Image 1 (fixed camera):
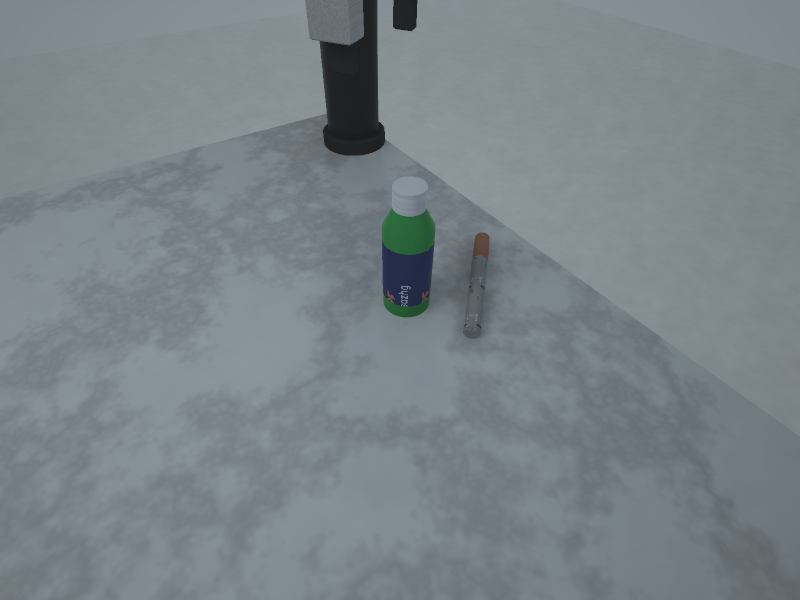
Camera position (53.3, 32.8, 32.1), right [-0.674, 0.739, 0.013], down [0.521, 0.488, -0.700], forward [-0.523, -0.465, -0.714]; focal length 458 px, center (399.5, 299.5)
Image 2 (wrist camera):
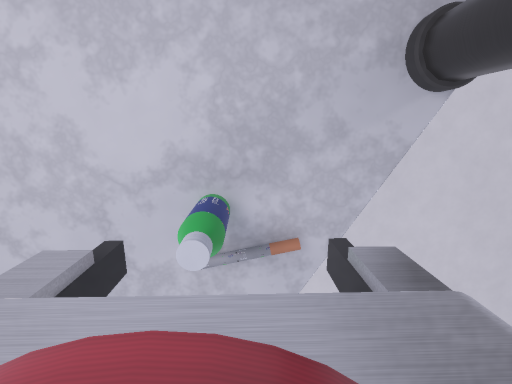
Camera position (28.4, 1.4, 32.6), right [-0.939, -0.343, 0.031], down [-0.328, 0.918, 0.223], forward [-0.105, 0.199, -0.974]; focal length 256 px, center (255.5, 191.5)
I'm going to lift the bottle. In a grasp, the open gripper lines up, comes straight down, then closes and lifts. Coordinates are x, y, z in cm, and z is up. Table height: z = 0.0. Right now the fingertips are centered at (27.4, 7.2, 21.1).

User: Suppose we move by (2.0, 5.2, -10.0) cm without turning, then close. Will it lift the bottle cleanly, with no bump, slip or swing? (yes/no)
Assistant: yes

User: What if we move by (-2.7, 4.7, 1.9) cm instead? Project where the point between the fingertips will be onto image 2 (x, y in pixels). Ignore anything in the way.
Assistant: (247, 381)

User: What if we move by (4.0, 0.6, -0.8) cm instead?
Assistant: (150, 233)

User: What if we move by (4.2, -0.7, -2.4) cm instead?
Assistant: (163, 200)

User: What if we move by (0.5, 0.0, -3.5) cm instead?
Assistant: (223, 225)
